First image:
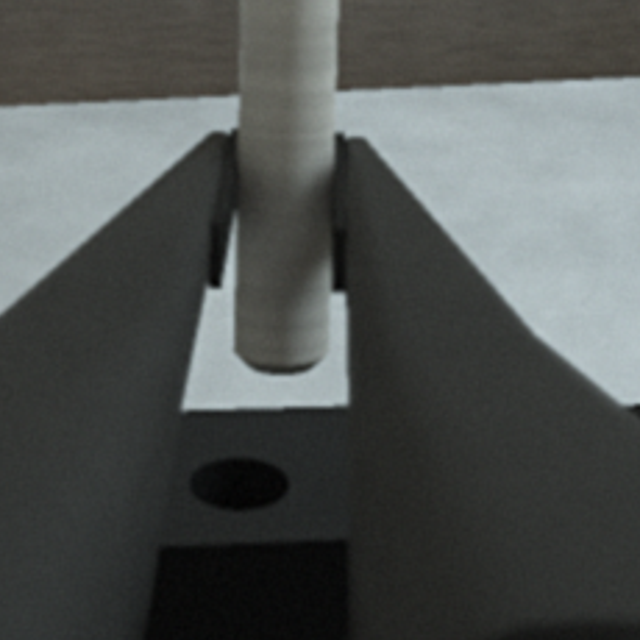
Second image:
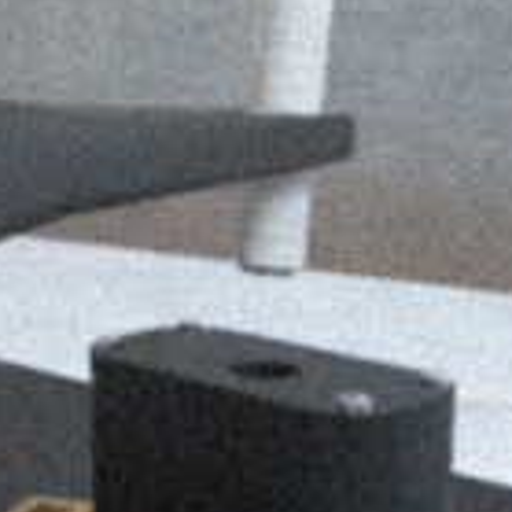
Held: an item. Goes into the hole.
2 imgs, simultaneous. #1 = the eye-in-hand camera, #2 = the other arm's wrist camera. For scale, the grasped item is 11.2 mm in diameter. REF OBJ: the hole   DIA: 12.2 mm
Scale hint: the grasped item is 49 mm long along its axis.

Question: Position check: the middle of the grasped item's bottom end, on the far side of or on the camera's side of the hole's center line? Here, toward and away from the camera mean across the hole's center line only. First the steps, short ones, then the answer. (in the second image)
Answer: The second image: tip at (266, 274), hole at (263, 369)
The first image: tip at (280, 364), hole at (239, 483)
Let g be the gap along the axis, d the offset away from the second image's camera, and s the offset to the right in the second image
s ≈ 0.2 mm
In the second image it looks 15.2 mm out along the axis: 0.97 g + 0.25 d = 15.2
In the first image it looks 4.4 mm across the axis (right is positive): -0.74 d + 0.68 s = 4.4
Solving: g = 17.2 mm, d = -5.8 mm
=> camera's side
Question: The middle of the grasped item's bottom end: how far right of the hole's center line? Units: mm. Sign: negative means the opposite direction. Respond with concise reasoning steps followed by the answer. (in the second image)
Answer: Tip at (266, 274), hole at (263, 369)
Gap along the axis ≈ 17.1 mm
Pushed straight in, it lands at (264, 378)
Its miss has a component of 1.0 px right
Scale that way ≈ 6.11 px/mm
Offset = 1.0 / 6.11 = 0.2 mm
=> 0.2
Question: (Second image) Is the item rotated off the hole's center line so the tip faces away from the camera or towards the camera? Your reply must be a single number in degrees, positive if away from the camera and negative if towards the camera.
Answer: -5
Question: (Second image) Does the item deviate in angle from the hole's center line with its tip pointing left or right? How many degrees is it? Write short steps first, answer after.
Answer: Tip at (266, 274)
30 mm back along its center line: (286, 82)
If it were straight, that would be at (268, 81)
The difference has a component of 18.2 px right
At about 6.5 px/mm, that's 18.2 / 6.5 = 2.8 mm
Its top leans asin(2.8 / 30) = 5° that way, so its tip points left
=> left, 5°
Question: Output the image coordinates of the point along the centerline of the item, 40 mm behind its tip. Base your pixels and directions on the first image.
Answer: (289, 21)
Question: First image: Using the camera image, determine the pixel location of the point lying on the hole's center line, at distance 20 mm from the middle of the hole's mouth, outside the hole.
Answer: (244, 326)
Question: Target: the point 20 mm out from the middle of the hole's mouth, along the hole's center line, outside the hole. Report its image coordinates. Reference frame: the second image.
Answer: (265, 250)
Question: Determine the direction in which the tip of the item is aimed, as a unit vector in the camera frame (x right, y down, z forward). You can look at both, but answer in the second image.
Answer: [-0.09, 0.98, 0.15]
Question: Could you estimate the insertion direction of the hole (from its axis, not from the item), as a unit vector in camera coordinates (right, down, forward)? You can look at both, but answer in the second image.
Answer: [0.01, 0.97, 0.23]
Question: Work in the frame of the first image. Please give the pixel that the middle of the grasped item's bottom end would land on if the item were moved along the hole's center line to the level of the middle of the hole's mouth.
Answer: (275, 501)
